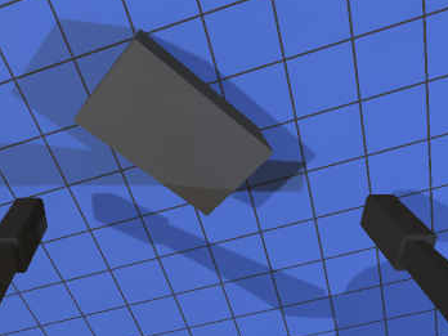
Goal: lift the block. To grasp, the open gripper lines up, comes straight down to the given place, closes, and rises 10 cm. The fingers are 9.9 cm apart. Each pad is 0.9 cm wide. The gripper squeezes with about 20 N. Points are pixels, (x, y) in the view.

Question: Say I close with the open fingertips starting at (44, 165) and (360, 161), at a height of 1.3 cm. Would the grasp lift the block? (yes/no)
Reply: no
